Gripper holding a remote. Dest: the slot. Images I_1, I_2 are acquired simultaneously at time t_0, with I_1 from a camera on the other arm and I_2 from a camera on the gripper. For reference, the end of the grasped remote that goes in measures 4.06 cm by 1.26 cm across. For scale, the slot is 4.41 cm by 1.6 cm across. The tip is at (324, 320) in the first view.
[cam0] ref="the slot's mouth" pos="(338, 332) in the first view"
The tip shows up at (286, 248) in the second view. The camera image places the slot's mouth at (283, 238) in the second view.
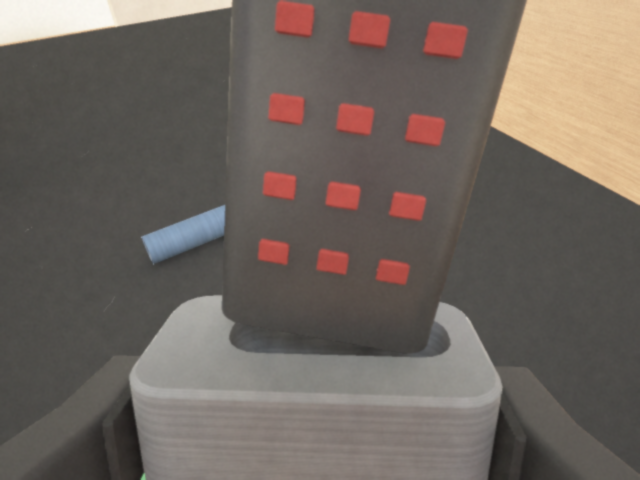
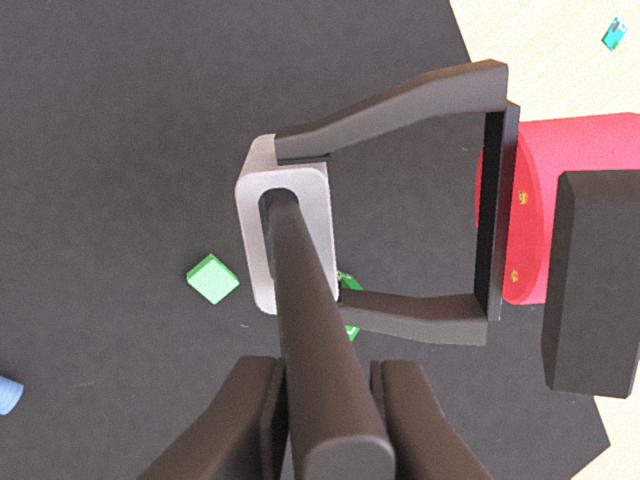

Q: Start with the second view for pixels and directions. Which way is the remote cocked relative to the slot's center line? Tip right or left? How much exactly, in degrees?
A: 5.4 deg left
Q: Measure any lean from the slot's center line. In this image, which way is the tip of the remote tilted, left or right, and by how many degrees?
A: Left, 5.4 degrees
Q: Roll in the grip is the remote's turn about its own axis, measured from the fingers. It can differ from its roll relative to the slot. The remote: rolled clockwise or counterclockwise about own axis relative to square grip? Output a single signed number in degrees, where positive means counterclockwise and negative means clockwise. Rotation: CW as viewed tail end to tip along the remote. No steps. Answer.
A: 1.5
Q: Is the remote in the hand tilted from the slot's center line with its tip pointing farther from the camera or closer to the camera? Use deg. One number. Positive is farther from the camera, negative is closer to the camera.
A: 8.5
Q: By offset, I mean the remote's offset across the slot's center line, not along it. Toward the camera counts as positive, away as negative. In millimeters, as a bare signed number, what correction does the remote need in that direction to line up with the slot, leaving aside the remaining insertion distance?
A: 2.7
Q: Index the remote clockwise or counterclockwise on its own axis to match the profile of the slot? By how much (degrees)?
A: 4.0 deg counterclockwise
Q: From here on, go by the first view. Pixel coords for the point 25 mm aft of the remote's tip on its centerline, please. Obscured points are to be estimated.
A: (342, 204)
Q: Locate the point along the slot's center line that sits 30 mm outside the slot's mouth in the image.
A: (341, 187)
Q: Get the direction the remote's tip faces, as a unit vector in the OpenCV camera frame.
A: [-0.12, 0.89, 0.45]
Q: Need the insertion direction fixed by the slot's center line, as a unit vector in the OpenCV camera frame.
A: [0.00, 0.94, 0.33]
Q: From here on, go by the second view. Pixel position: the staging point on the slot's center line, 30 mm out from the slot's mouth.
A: (280, 277)
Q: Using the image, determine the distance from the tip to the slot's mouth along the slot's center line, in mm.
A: 3.3
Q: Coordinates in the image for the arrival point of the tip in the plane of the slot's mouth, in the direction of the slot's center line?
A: (287, 245)
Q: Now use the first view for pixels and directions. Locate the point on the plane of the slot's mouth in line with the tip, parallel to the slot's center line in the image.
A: (324, 334)
